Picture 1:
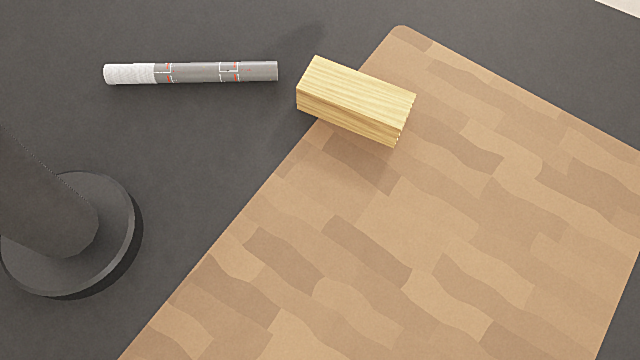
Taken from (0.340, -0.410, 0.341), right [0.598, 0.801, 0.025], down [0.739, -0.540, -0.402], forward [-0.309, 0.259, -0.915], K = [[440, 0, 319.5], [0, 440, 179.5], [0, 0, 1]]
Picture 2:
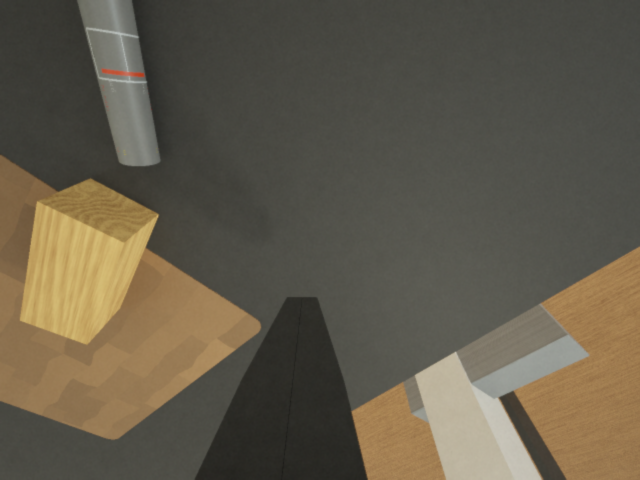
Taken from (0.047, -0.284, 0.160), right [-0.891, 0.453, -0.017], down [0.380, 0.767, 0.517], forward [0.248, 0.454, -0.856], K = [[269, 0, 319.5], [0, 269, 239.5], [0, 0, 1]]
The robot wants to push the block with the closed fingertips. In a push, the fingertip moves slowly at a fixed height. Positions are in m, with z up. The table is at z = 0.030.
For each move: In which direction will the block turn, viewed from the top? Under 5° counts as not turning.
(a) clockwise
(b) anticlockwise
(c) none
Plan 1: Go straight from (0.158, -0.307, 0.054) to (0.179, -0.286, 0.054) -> c
